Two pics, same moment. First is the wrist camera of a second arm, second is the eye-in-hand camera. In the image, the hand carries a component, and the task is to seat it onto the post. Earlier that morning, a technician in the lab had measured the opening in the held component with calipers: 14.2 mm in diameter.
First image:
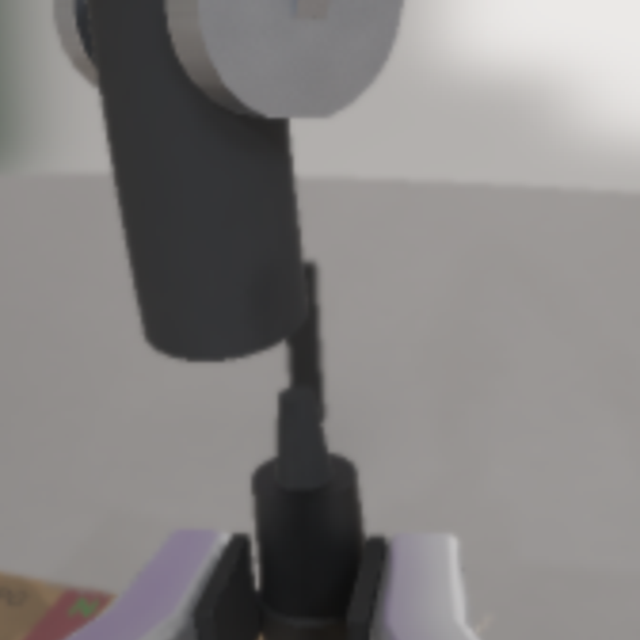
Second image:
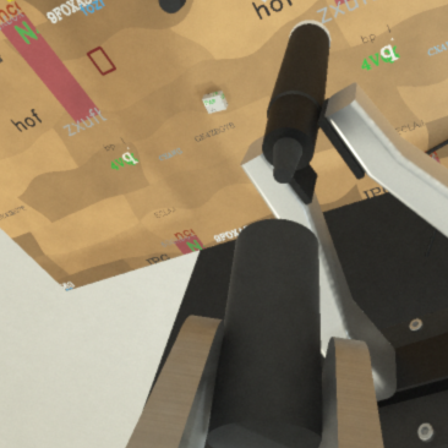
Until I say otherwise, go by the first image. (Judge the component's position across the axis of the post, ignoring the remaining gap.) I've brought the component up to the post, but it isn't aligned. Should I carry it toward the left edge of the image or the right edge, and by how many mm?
The right edge, 6.5 mm
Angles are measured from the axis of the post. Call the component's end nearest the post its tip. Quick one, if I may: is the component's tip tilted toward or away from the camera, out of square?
Away
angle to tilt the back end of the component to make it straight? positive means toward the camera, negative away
-8°
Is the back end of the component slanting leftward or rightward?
It slants leftward.
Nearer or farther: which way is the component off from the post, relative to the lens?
Nearer
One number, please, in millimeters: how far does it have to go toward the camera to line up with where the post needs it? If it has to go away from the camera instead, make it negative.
-5.7 mm
